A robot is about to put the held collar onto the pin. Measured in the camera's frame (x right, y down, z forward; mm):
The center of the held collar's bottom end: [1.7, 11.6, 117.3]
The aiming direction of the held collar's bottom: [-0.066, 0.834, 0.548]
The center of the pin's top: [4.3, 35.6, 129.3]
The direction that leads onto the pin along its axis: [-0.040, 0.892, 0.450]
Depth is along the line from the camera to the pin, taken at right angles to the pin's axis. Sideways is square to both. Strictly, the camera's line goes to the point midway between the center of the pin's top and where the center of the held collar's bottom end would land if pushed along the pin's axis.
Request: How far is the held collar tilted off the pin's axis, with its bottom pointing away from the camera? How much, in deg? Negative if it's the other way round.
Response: 6
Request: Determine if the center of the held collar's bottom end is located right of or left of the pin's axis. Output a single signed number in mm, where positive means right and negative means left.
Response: -4
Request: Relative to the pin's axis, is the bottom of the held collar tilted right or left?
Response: left
